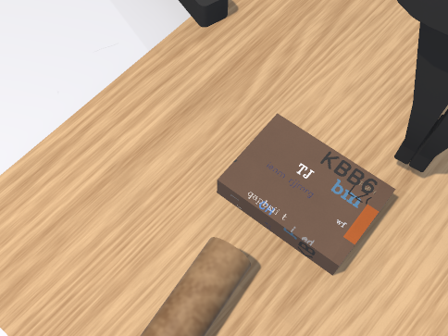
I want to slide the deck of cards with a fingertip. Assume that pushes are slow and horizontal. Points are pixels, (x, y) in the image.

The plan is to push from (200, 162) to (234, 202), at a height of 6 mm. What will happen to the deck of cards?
It slides, and turns counterclockwise by about 20° (seen from above).
